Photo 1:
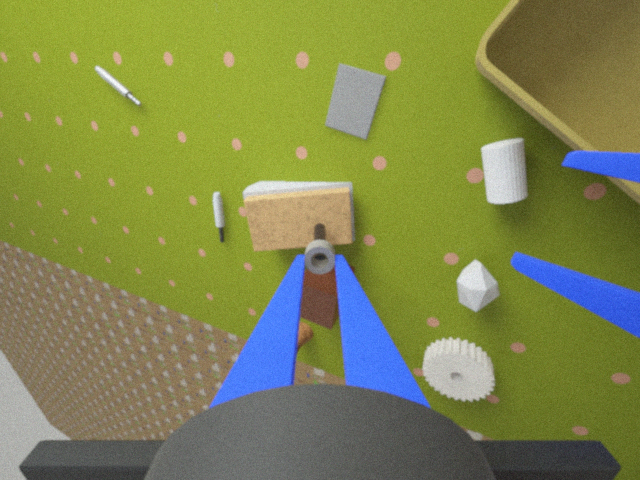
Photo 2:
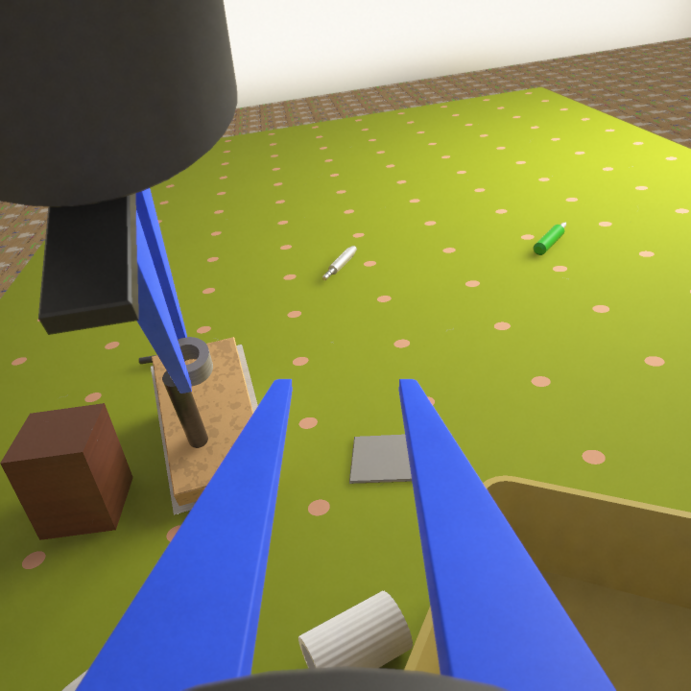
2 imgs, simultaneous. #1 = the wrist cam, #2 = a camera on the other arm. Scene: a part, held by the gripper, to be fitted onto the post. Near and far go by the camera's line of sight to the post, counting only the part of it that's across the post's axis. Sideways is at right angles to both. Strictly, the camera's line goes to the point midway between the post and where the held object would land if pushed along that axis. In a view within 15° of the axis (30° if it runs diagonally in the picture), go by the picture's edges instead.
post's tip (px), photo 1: x=319, y=261
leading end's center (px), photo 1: x=320, y=252
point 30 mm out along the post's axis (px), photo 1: x=319, y=291
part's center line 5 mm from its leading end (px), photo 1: x=319, y=257
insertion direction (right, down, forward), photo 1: [0.00, -0.42, 0.91]
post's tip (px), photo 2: x=173, y=377
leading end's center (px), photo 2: x=191, y=369
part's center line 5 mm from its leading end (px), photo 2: x=188, y=361
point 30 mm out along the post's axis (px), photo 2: x=154, y=328
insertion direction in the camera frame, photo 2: [0.01, 0.59, 0.81]
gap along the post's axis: 3.6 mm
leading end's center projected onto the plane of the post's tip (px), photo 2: x=193, y=374
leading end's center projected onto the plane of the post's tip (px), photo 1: x=320, y=250
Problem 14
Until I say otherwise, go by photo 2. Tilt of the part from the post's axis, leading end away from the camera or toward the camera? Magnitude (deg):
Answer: toward, 2 deg
